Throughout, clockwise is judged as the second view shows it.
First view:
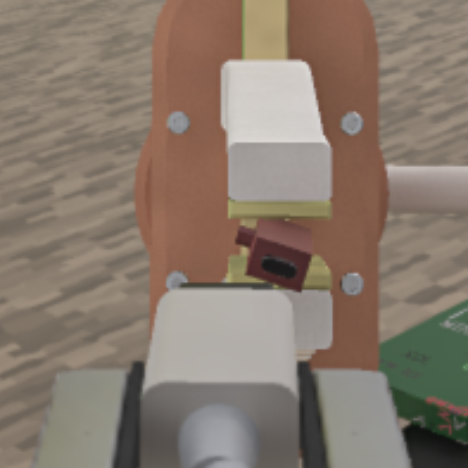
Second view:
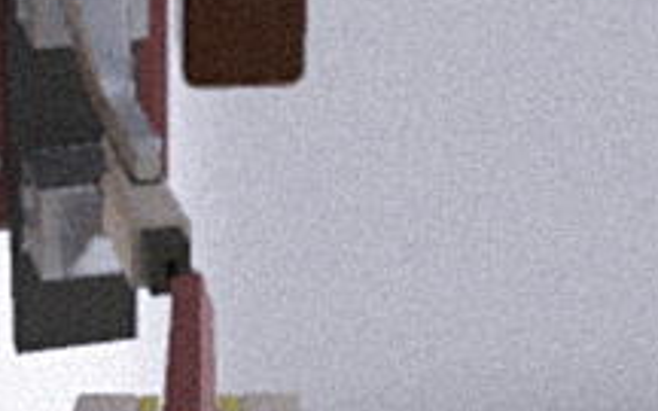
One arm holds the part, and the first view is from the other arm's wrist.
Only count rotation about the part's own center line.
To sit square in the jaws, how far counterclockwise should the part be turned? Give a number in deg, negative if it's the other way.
-18
